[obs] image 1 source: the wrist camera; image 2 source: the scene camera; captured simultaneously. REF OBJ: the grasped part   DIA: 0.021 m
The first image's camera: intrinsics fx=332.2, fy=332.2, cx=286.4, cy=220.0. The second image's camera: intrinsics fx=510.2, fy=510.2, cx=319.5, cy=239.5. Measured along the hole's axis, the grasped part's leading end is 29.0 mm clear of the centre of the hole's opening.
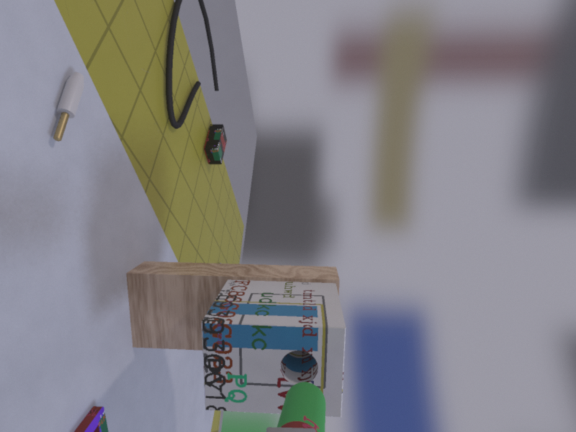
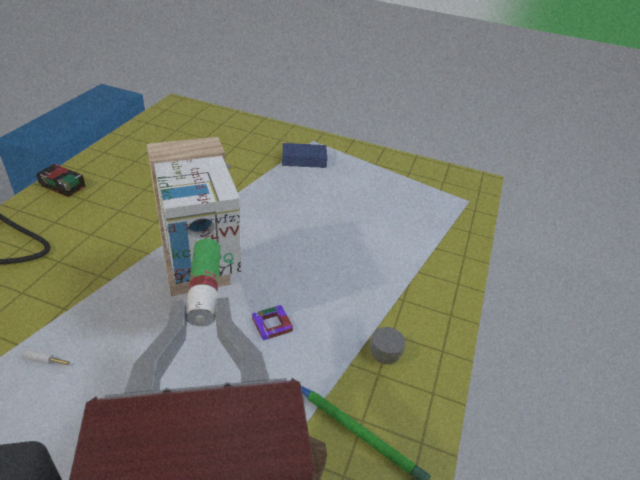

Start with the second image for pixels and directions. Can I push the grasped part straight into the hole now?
No. Tilt the grasped part's back end 16° to the right and 2° toward the viewer, pivoting on its tip. Move the grasped part 3.9 mm away from the viewer. Then push it straight in.
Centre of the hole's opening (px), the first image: (299, 367)
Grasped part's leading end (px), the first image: (305, 402)
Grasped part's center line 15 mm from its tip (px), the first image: (302, 417)
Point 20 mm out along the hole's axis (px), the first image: (298, 390)
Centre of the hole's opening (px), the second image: (201, 229)
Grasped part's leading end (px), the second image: (207, 247)
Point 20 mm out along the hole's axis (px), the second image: (205, 244)
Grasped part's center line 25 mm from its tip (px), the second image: (205, 270)
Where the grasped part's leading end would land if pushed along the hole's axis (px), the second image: (200, 225)
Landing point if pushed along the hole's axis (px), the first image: (305, 367)
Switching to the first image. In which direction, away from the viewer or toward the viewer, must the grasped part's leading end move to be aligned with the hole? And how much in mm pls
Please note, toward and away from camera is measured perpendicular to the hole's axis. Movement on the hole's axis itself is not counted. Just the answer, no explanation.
0.3 mm away
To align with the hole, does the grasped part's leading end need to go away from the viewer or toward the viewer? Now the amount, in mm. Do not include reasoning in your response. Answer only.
0.3 mm away
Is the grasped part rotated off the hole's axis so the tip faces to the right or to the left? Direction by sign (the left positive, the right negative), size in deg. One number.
-4
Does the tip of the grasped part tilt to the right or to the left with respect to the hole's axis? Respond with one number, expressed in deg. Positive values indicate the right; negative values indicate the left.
4
